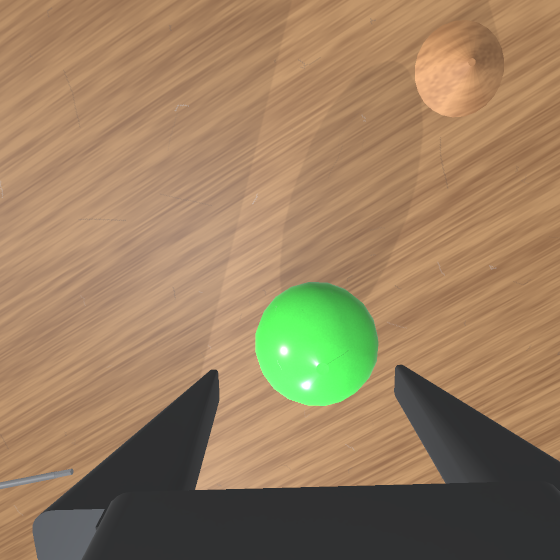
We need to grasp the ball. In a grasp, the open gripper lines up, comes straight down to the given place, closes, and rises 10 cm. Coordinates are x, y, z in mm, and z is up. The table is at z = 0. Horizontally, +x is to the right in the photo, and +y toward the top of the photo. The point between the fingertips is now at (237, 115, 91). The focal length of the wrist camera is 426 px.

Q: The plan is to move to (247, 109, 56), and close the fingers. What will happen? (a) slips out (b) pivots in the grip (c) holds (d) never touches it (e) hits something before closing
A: a

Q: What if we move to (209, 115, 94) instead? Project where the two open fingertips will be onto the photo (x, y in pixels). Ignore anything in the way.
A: (143, 389) and (322, 384)

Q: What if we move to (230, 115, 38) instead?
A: (217, 335) and (351, 332)

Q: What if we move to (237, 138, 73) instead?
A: (223, 311) and (386, 306)

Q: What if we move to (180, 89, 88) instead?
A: (79, 441) and (247, 437)
